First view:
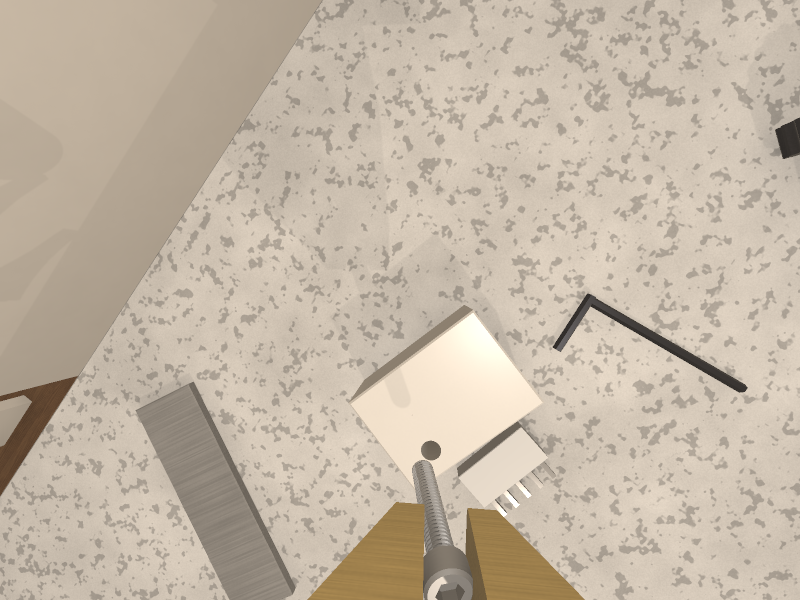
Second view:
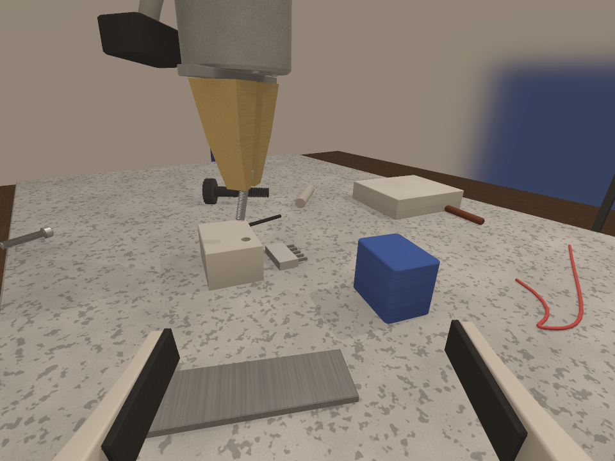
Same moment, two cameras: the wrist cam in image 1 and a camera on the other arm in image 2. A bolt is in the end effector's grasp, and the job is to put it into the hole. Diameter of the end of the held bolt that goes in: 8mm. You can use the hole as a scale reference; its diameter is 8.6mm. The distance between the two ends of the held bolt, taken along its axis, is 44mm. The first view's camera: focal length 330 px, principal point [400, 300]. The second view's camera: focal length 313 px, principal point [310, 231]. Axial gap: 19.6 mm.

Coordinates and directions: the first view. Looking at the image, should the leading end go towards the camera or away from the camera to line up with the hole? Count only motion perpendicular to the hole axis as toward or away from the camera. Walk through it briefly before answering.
The first view: leading end at [422, 469], hole at [431, 450]
The second view: leading end at [240, 219], hole at [245, 239]
Let g be the gap along the axis, d the offset away from the first view's camera, and s the offset to the right in the first view
s ≈ -3.3 mm
In the first view it looks 6.3 mm out along the axis: 0.45 g + 0.89 d + 0.02 s = 6.3
In the second view it looks 17.1 mm out along the axis: 0.91 g - 0.19 d + 0.37 s = 17.1
Solving: g = 19.6 mm, d = -2.7 mm
=> Away

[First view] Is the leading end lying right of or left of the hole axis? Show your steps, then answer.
Leading end at [422, 469], hole at [431, 450]
Gap along the axis ≈ 19.6 mm
Pushed straight in, it lands at [423, 443]
Its miss has a component of 7.8 px left
Scale that way ≈ 2.36 px/mm
Offset = 7.8 / 2.36 = 3.3 mm
=> Left

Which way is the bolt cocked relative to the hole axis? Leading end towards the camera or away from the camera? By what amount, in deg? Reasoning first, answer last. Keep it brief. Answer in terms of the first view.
Leading end at [422, 469]
30 mm back along its center line: [438, 541]
If it were straight, that would be at [420, 529]
The difference has a component of 11.9 px away from the camera
At about 3.5 px/mm, that's 11.9 / 3.5 = 3.4 mm
Its back end leans asin(3.4 / 30) = 7° that way, so its leading end points towards the camera
=> Towards, 7°

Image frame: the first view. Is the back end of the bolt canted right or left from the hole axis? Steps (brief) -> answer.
Leading end at [422, 469]
30 mm back along its center line: [438, 541]
If it were straight, that would be at [420, 529]
The difference has a component of 18.5 px right
At about 3.64 px/mm, that's 18.5 / 3.64 = 5.1 mm
Its back end leans asin(5.1 / 30) = 10° that way, so its leading end points left
=> Right

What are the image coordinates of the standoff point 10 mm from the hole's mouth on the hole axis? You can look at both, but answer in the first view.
[431, 463]

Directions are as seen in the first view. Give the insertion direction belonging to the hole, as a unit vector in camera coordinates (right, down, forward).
[0.09, -0.04, 1.00]

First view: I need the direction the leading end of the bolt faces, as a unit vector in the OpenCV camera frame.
[-0.08, -0.16, 0.98]

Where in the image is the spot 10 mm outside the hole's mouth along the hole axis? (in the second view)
[245, 229]

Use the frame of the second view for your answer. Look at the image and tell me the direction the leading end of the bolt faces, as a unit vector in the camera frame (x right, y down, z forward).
[-0.19, 0.95, 0.27]

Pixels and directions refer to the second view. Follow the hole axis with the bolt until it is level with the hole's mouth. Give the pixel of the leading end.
[241, 240]

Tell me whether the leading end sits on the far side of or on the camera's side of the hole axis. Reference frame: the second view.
Camera's side
